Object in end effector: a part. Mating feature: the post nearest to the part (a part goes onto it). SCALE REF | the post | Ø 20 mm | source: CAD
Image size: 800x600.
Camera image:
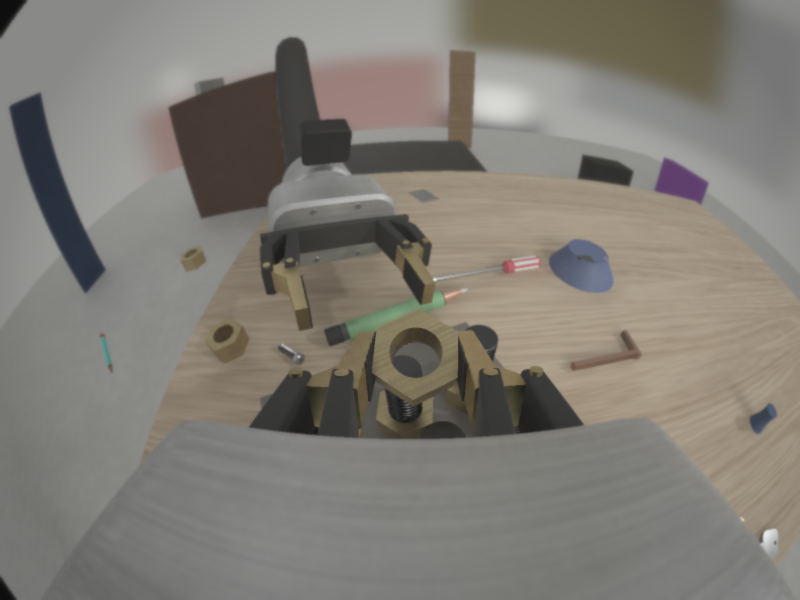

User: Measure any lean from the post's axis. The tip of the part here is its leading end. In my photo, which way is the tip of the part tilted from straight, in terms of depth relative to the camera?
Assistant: Away from the camera
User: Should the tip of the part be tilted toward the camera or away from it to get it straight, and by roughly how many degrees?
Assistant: Toward the camera, 20°
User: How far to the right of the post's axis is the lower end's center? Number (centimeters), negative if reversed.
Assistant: 0.66
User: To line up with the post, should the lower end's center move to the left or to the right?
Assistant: Left
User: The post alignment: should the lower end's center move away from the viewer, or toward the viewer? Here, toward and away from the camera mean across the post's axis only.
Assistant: Away
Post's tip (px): (401, 370)
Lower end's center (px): (416, 364)
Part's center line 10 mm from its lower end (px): (416, 357)
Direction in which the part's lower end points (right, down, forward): [0.00, 0.45, 0.89]
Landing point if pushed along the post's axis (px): (416, 382)
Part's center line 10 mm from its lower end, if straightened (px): (415, 349)
